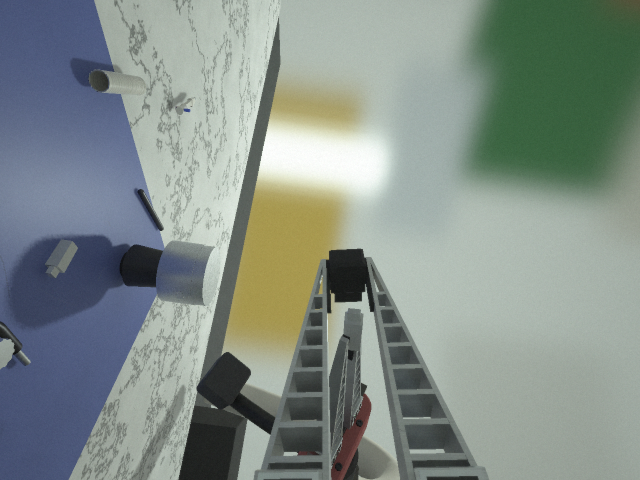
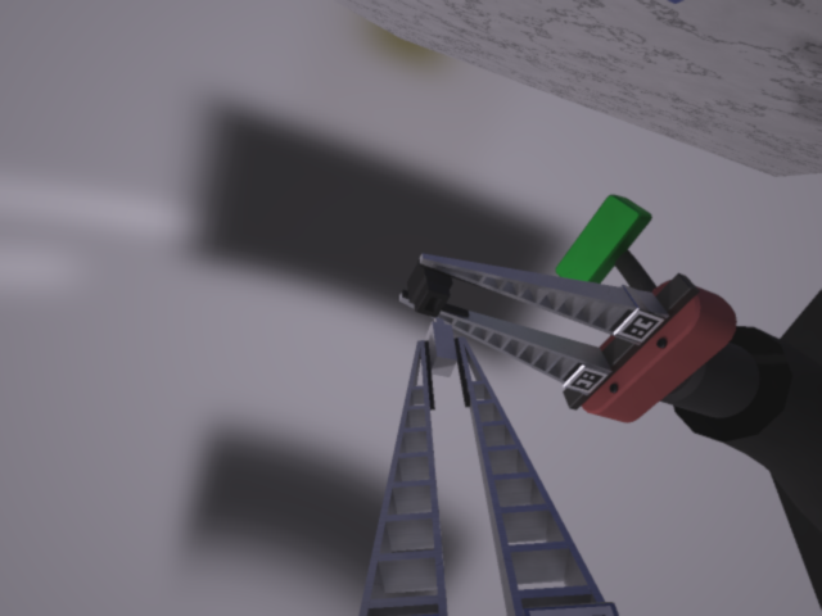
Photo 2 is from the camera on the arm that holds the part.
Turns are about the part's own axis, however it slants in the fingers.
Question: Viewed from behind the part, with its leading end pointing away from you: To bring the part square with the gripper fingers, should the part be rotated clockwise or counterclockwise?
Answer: Counterclockwise

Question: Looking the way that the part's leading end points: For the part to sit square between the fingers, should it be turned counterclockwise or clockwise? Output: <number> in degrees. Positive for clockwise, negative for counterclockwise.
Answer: -21
